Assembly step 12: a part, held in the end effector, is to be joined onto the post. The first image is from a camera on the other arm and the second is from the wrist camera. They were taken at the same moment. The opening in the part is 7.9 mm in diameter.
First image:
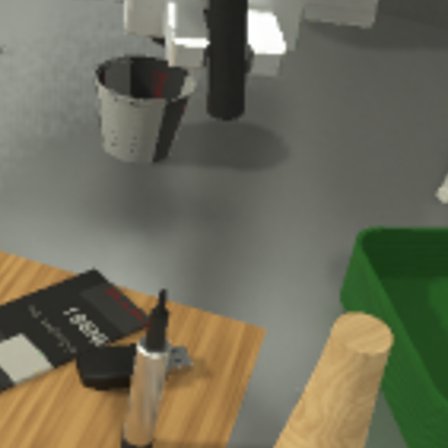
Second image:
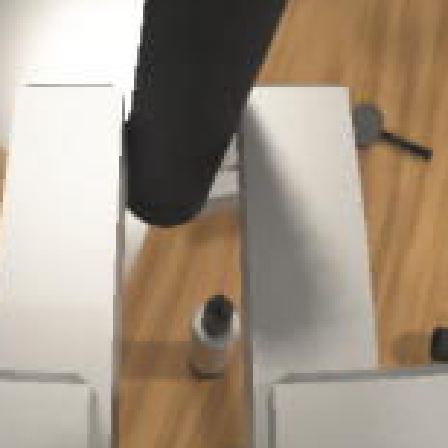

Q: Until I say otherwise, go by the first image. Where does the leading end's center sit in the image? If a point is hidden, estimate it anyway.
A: (225, 111)
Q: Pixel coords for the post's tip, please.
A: (163, 290)
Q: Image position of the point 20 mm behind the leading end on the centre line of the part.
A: (227, 47)
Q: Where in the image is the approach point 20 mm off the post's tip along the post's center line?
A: (172, 240)
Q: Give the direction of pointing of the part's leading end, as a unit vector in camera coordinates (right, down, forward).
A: [0.06, 0.82, 0.58]
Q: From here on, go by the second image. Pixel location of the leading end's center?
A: (163, 187)
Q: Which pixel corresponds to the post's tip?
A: (220, 298)
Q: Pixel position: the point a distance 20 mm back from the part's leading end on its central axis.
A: (184, 108)
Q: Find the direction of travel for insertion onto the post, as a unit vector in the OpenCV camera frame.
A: [0.00, 0.50, 0.87]
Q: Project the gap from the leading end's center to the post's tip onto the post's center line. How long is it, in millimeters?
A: 64.8 mm
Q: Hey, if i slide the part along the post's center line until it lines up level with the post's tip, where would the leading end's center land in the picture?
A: (171, 309)
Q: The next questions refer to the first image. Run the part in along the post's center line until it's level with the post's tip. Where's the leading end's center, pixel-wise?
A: (193, 288)
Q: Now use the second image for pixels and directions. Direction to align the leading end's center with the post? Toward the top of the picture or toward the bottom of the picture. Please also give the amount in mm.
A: 2.1 mm up
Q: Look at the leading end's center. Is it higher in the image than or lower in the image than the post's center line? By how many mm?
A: 2.1 mm lower
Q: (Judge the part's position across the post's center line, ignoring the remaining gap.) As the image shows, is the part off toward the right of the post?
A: No
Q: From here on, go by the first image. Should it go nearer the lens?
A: Yes
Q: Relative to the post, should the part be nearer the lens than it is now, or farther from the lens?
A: Nearer
